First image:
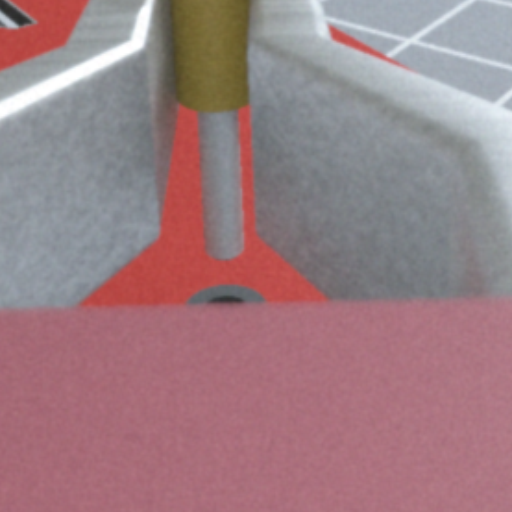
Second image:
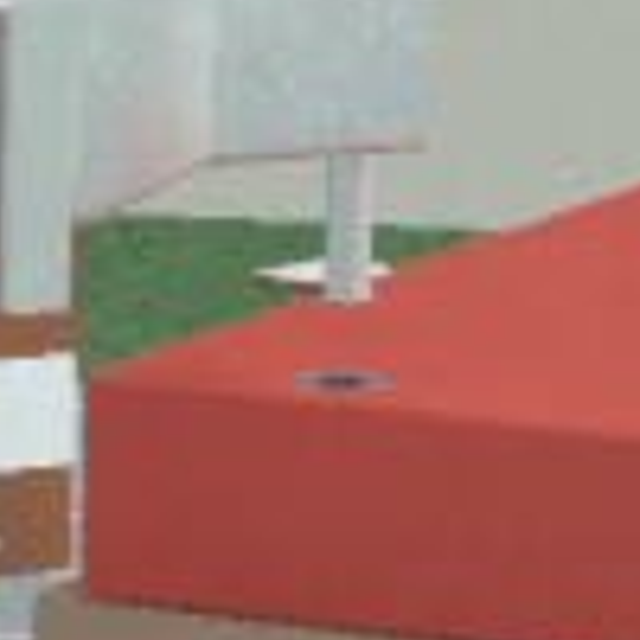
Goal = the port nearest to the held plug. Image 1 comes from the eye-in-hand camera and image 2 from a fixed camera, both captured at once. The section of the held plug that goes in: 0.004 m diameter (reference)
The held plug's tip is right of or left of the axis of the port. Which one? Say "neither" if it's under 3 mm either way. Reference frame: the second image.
neither
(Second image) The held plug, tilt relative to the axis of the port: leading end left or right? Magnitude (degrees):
0°
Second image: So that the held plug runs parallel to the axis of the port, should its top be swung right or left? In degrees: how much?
0°
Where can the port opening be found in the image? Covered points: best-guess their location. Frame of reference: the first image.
x=225, y=309
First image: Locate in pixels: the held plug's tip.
x=224, y=253
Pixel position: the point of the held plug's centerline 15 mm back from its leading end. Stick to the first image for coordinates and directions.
x=218, y=121
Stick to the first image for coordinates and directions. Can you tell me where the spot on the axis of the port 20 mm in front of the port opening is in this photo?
x=216, y=137
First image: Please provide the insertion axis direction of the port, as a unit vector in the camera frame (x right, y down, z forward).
[0.03, 0.93, 0.37]
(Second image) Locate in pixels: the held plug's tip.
x=346, y=305
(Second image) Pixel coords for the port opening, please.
x=340, y=382
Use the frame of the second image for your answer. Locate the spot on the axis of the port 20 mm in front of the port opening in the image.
x=348, y=151
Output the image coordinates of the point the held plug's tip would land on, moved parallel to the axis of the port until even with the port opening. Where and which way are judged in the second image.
x=343, y=382
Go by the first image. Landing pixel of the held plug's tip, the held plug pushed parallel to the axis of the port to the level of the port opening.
x=227, y=308
